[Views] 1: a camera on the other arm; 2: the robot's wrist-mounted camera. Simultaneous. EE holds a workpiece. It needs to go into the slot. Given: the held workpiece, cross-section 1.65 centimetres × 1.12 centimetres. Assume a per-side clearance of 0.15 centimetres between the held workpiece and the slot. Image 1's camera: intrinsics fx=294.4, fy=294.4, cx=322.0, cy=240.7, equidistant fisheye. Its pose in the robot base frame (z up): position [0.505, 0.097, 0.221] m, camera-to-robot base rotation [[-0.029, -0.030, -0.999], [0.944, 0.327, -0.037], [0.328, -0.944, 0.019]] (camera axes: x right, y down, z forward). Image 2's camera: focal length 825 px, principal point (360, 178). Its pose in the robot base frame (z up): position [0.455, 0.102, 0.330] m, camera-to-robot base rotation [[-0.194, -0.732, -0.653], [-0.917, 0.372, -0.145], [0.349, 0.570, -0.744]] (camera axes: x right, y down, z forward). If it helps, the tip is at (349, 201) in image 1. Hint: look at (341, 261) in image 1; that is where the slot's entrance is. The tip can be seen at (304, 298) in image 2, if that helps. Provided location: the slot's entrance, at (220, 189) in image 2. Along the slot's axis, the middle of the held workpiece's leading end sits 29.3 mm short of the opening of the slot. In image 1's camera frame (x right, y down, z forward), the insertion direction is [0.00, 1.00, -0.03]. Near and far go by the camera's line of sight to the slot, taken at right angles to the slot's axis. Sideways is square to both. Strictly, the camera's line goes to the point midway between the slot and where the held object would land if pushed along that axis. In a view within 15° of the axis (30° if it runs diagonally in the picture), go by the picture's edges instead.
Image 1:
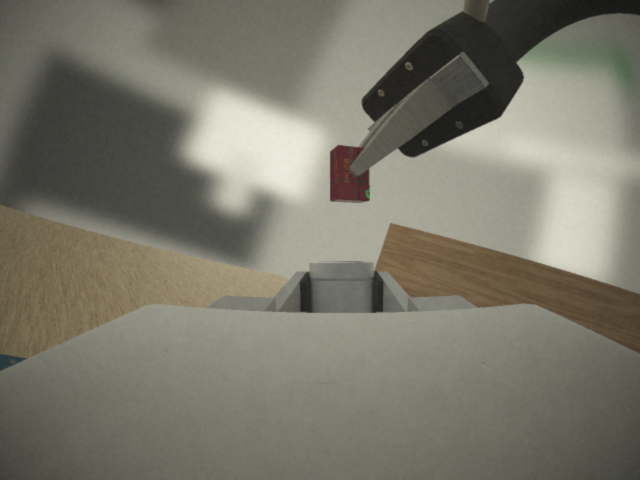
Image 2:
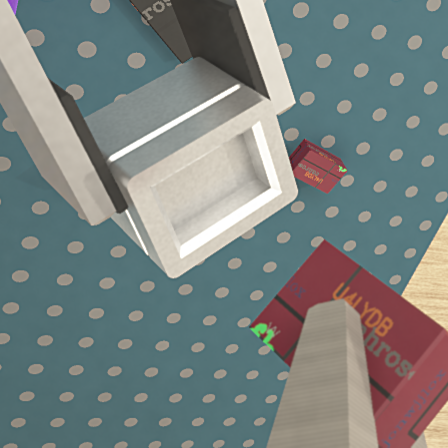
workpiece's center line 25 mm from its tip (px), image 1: (349, 152)
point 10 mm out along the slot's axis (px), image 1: (341, 240)
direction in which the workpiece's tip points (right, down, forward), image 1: [-0.01, 1.00, 0.03]
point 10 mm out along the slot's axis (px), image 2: (251, 215)
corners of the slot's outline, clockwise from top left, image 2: (158, 188), (255, 129), (275, 191), (184, 249)
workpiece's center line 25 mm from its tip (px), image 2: (415, 392)
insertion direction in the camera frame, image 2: [-0.63, -0.41, 0.65]
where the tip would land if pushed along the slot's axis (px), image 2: (204, 211)
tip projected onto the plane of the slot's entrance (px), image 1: (350, 261)
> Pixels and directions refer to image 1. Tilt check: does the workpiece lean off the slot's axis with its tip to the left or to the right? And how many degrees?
left, 1°
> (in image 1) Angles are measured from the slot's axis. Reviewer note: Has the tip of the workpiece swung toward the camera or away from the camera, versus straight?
The tip has swung 3° away from the camera.
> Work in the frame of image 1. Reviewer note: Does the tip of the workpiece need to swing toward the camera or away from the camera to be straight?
The tip needs to swing 3° toward the camera.
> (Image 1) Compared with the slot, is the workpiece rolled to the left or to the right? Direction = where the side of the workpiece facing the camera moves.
right
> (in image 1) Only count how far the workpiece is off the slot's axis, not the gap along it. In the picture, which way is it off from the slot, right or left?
right
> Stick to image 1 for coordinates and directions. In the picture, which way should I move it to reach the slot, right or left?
left
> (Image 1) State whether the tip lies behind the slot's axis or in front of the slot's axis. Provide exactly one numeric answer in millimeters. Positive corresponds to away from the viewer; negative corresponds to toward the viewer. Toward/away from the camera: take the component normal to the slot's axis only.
2.4
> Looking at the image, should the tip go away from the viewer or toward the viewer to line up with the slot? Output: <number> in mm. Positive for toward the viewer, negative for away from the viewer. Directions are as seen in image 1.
2.4
